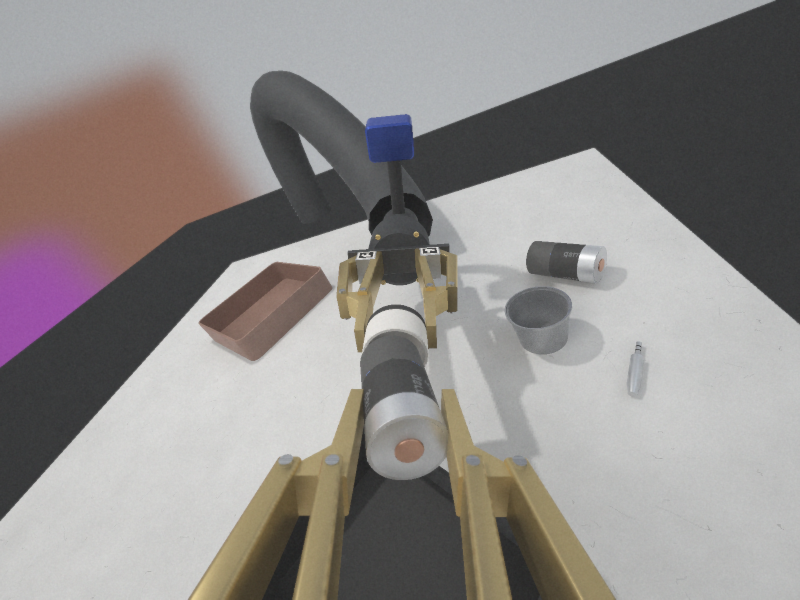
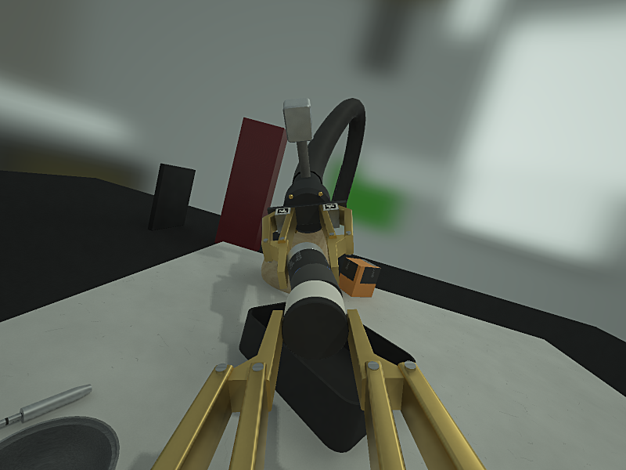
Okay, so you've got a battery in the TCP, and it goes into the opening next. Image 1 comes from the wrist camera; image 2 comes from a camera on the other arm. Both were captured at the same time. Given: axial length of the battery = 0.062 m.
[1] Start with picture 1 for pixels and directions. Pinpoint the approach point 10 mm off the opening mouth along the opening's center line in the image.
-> (394, 367)
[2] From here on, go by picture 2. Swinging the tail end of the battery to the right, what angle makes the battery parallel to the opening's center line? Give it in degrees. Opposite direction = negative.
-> 9
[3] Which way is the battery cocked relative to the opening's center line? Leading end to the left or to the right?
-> right
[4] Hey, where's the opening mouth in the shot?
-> (314, 306)
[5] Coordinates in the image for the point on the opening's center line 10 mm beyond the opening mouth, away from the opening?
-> (314, 298)
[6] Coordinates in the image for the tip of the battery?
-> (318, 301)
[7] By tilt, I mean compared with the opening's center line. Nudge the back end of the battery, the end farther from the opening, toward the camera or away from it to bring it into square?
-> Away from it
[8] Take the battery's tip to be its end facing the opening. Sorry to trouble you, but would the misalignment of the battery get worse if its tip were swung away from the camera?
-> Yes
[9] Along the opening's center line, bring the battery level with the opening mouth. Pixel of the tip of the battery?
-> (318, 306)
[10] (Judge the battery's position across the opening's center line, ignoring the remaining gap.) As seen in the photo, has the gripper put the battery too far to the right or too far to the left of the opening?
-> It has put it too far to the right.
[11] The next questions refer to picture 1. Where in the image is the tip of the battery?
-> (390, 361)
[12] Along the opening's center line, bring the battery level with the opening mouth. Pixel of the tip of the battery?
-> (390, 356)
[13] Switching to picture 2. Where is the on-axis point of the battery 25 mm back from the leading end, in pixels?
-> (312, 281)
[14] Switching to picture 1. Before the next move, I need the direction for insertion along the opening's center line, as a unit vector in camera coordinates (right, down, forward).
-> [0.01, -0.47, 0.88]
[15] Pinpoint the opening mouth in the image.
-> (395, 356)
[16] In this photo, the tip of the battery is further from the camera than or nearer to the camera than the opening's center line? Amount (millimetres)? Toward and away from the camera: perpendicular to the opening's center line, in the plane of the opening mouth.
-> 0 mm
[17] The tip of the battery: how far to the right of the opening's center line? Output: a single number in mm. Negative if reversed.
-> -3
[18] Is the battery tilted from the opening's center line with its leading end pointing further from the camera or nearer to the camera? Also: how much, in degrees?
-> 7° further
